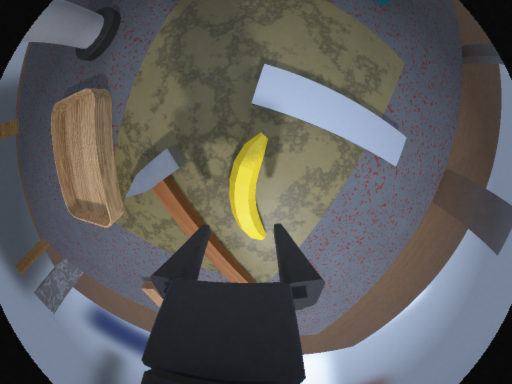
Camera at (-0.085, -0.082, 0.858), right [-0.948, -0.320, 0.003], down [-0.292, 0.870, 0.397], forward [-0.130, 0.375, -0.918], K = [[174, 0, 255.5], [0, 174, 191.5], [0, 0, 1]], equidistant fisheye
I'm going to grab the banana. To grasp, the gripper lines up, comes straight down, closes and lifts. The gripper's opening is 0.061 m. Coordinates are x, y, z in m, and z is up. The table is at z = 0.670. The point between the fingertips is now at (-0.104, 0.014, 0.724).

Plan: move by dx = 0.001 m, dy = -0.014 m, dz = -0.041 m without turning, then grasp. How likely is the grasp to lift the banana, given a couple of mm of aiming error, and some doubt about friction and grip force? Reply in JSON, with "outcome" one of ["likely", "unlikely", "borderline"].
{"outcome": "borderline"}

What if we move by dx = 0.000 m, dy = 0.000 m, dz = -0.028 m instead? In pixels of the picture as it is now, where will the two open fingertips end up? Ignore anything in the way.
(215, 214) and (271, 214)

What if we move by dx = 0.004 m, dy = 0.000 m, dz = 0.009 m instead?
(204, 233) and (270, 233)

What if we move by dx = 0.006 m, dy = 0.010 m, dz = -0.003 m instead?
(203, 233) and (264, 233)

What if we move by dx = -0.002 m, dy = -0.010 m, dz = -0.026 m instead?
(219, 208) and (276, 207)

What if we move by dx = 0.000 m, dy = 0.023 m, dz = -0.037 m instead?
(213, 225) and (263, 225)

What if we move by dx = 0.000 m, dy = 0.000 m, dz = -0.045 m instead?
(218, 207) and (270, 206)

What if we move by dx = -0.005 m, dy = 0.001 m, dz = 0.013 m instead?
(212, 240) and (280, 239)
